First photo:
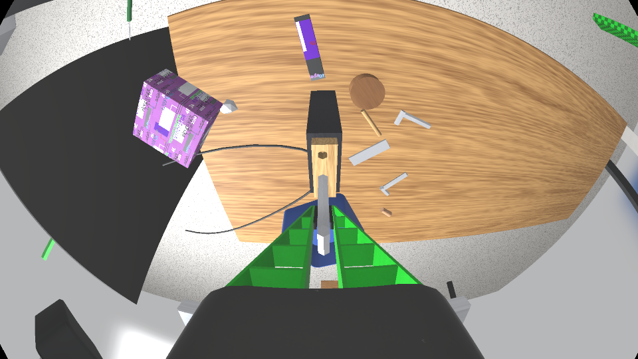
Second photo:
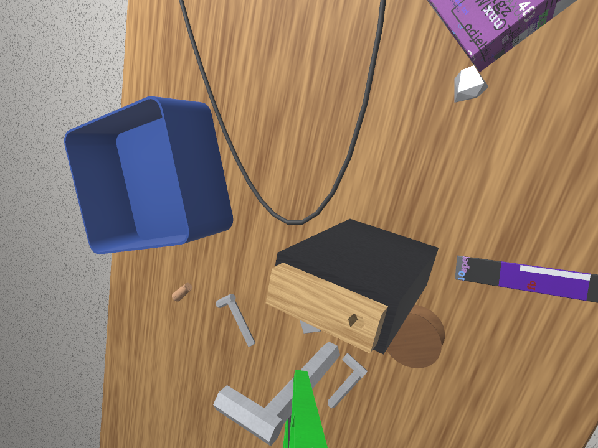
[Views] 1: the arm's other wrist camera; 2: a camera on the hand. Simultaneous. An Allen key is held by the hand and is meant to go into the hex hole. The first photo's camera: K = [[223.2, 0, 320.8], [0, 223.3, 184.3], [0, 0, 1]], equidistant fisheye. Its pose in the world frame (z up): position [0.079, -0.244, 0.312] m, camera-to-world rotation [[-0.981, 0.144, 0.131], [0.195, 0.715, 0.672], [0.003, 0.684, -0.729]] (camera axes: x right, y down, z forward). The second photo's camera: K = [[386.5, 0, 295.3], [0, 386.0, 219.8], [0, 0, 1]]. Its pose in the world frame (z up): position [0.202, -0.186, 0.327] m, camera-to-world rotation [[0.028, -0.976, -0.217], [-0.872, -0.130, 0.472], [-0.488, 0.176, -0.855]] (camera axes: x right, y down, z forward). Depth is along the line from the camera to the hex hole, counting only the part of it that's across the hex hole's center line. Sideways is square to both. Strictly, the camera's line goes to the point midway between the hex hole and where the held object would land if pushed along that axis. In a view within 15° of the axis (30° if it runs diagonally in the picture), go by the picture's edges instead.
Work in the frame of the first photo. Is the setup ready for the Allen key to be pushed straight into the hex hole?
Yes. It's lined up and straight, so slide it straight in.

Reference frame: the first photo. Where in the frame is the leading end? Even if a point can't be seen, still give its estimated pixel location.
(322, 178)

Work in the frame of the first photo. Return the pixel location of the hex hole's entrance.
(322, 155)

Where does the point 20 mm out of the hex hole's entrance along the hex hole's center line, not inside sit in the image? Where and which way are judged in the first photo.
(322, 168)

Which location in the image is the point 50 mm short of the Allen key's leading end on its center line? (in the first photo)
(323, 226)

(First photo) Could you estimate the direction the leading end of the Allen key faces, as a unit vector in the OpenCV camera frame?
[0.00, -0.68, 0.73]

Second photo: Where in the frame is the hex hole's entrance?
(356, 322)

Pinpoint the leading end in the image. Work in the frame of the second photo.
(331, 350)

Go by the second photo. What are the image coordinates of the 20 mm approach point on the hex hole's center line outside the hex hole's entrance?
(342, 338)

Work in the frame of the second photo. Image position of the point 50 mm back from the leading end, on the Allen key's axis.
(276, 413)

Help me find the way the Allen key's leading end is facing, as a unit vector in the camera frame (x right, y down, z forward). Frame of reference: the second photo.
[0.49, -0.18, 0.85]

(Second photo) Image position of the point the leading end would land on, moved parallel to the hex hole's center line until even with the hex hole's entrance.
(356, 322)

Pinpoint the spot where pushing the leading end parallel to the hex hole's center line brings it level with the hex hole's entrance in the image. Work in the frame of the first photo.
(322, 155)
